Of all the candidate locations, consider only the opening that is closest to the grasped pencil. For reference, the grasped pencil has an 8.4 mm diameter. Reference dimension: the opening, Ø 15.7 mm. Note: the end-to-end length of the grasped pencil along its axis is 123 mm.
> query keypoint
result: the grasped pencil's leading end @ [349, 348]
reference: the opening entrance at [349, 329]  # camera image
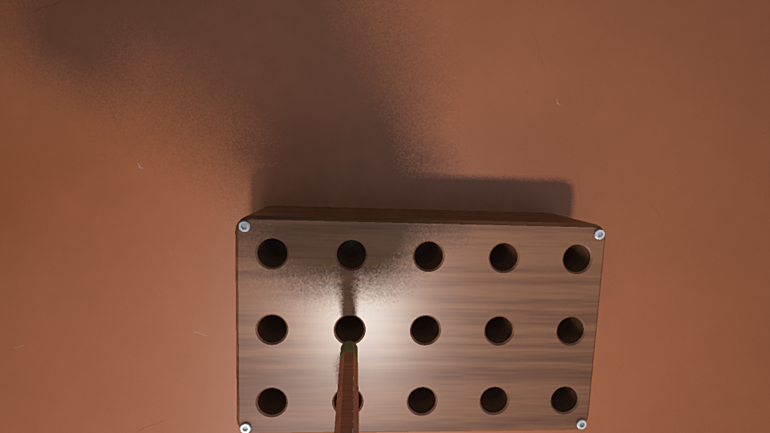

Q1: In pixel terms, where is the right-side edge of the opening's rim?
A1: [364, 329]
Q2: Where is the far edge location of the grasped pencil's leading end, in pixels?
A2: [348, 354]
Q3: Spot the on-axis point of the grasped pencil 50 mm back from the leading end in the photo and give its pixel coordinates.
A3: [347, 404]
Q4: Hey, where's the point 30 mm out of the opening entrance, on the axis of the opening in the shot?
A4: [348, 354]
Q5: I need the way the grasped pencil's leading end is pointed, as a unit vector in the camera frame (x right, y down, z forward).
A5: [-0.07, -0.12, 0.99]
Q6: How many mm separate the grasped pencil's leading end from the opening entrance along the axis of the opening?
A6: 23.6 mm
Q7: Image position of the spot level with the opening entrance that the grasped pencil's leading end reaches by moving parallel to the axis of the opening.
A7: [349, 329]
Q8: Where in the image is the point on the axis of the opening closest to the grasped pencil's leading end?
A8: [349, 348]
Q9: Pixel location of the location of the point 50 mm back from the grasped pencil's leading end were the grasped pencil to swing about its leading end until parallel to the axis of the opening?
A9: [347, 404]
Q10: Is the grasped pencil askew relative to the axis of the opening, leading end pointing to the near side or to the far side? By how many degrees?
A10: 0.0 degrees
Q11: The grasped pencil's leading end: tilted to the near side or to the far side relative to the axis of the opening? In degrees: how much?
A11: 0.0 degrees
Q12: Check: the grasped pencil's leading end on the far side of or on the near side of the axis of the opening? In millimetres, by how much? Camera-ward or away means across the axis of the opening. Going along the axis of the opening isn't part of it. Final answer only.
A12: near side, 0.1 mm
